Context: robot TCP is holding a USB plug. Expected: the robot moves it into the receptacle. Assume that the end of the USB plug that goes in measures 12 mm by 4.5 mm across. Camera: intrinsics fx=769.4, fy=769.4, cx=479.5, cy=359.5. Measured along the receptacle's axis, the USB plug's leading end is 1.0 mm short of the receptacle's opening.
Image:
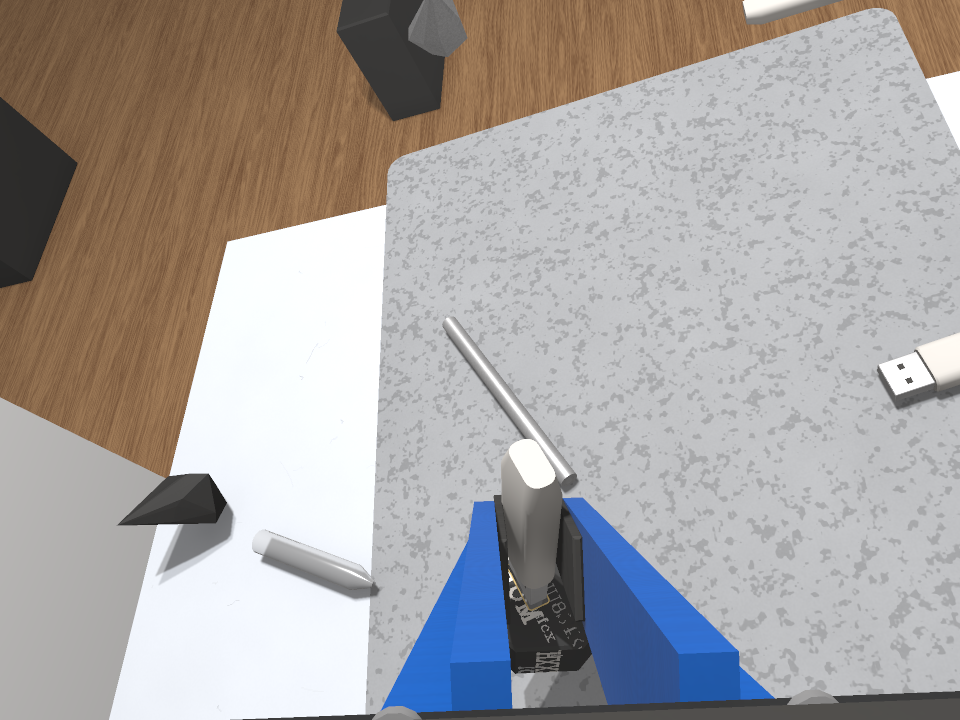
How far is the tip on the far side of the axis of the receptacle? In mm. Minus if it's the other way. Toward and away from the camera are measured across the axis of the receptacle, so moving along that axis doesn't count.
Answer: 0
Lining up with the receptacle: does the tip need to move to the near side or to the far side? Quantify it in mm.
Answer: 0 mm
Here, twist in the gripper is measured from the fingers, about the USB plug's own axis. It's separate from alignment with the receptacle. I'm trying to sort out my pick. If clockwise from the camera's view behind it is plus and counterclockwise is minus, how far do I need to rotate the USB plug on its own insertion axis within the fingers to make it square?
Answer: 23°
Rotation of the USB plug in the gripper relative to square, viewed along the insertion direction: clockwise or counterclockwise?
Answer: Counterclockwise
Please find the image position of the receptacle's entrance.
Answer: x=527, y=583
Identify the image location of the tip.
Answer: x=527, y=580
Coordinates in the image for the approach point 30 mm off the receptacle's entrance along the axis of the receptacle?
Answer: x=530, y=524
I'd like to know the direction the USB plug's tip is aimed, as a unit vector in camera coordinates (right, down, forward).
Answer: [0.03, 0.64, 0.77]
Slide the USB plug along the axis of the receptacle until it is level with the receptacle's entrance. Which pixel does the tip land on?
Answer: x=527, y=582
